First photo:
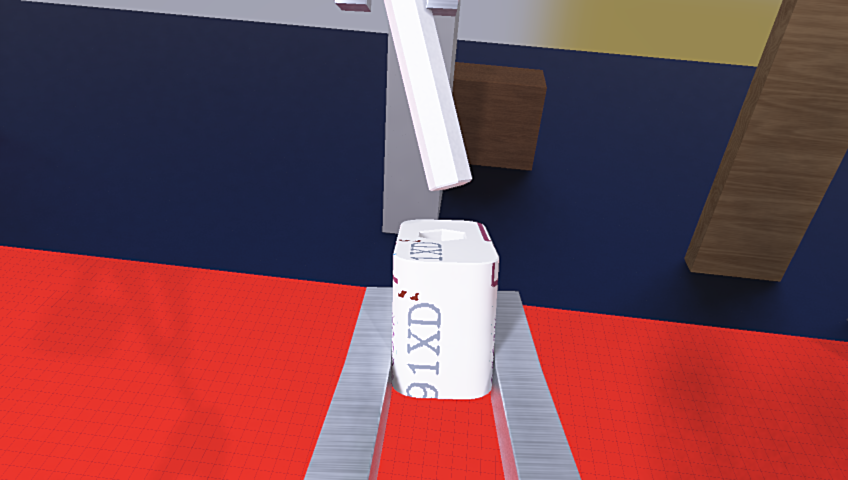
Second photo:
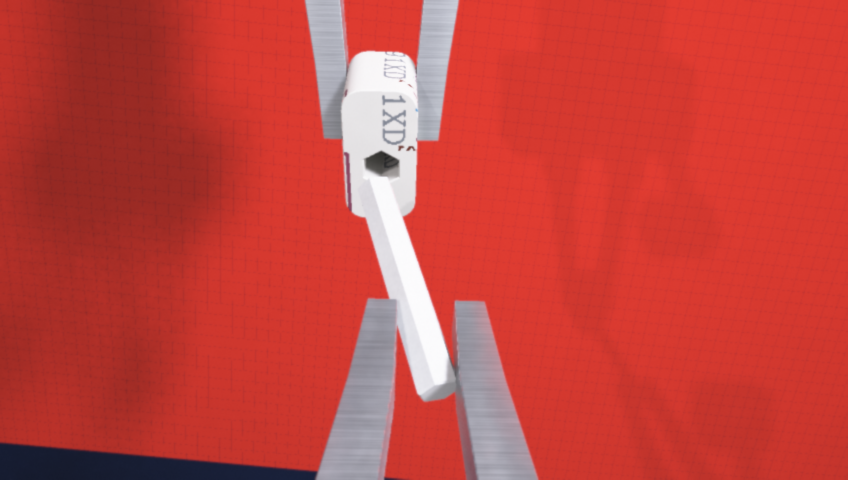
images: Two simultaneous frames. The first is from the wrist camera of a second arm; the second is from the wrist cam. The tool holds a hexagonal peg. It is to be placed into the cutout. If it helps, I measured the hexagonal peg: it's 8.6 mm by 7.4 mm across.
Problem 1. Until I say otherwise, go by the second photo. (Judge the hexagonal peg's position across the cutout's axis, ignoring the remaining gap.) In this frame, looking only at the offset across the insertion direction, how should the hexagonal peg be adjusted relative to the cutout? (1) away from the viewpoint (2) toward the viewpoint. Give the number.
1
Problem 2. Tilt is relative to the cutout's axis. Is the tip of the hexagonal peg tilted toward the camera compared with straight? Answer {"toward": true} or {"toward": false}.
{"toward": true}
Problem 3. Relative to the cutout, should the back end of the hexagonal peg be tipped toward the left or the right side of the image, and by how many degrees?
Toward the left side, 16 degrees
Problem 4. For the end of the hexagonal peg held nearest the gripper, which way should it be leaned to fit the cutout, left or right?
left
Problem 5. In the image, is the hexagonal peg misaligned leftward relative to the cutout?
Yes
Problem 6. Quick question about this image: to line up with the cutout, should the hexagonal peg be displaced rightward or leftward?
It should be displaced rightward.
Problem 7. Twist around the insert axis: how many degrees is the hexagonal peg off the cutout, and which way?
19°, counterclockwise
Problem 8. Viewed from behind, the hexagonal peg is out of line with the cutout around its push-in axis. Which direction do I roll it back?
Clockwise
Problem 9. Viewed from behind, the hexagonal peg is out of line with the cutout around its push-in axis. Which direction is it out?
Counterclockwise
